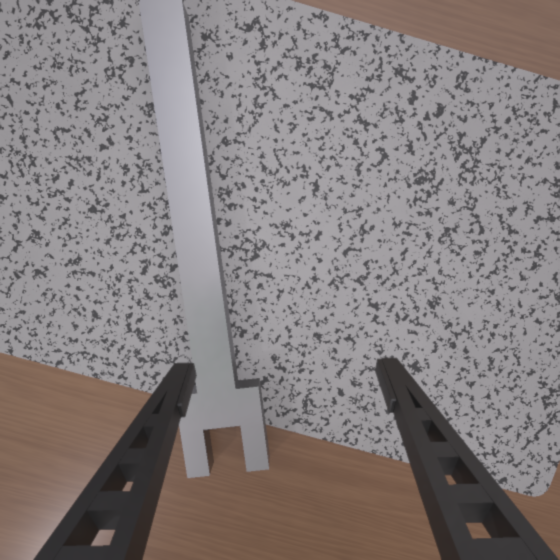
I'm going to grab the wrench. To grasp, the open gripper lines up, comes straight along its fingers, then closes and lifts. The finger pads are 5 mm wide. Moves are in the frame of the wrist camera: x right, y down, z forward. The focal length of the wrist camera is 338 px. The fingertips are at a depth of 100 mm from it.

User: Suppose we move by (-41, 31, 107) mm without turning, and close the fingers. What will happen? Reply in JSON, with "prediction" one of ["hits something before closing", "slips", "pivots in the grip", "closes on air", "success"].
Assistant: {"prediction": "pivots in the grip"}
